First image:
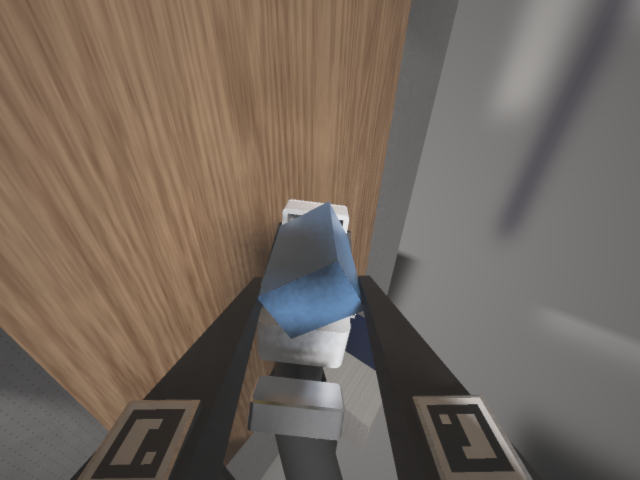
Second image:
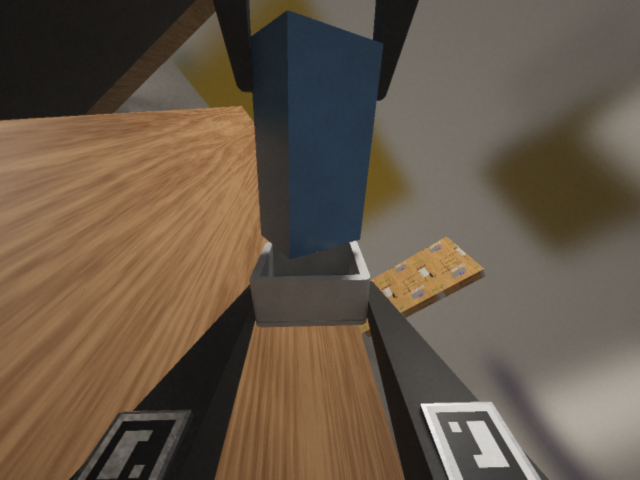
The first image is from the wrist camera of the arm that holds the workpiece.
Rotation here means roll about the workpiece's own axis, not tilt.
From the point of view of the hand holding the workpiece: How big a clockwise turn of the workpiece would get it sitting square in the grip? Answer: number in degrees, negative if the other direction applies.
27

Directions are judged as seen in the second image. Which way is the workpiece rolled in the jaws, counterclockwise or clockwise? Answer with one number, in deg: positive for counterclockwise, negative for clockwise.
27

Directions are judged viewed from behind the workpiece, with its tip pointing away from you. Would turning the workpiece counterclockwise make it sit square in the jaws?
No
